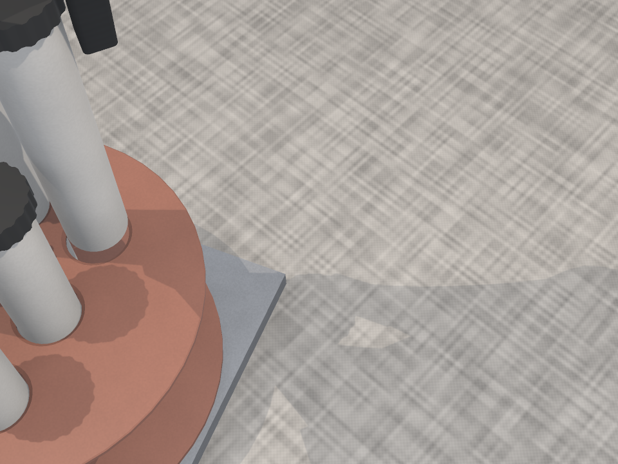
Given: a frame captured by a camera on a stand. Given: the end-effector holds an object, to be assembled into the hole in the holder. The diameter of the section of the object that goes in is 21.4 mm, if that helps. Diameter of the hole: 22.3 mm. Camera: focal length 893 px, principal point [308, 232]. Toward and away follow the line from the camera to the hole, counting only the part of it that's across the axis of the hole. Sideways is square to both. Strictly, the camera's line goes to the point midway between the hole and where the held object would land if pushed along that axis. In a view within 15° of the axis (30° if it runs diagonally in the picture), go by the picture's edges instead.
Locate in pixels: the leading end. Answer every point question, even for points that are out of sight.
[96, 224]
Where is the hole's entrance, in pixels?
[96, 234]
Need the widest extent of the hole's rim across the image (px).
65 px
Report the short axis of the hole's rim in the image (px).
52 px
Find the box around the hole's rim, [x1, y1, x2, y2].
[65, 208, 128, 262]
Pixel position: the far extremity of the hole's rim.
[86, 210]
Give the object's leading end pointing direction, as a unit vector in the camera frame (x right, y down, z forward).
[-0.03, 0.44, 0.90]
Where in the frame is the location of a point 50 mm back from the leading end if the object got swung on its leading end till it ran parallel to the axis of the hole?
[58, 133]
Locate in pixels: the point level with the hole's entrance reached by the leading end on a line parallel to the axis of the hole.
[102, 237]
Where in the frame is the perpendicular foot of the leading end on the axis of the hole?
[91, 221]
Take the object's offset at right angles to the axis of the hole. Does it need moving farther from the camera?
Yes.
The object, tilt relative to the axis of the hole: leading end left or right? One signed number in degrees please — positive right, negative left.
0
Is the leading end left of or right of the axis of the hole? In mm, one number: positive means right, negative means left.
+1.4
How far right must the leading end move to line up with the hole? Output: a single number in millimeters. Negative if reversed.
-1.4
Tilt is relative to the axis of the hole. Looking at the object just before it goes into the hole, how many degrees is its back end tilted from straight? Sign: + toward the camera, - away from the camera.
+7°
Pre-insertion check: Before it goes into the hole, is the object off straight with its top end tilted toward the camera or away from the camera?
Its top end is tilted 7° toward the camera.
